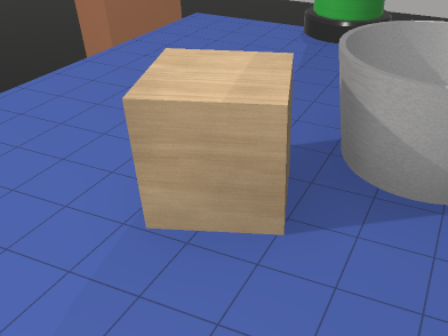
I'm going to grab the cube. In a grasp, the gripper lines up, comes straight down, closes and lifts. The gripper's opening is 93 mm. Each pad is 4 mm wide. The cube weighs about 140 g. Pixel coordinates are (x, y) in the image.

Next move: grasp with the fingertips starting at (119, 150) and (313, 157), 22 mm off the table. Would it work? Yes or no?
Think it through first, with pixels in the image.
Way in: clear.
The fingers overlap it by 40 mm from their tips.
Width at the pads: 62 mm
Once gripped, the pads press on it head-on.
Weight: about 140 g
Center of mass: (222, 137), 0 mm horizontally from the middle of where it's gripped
The pads can hold that.
Answer: Yes
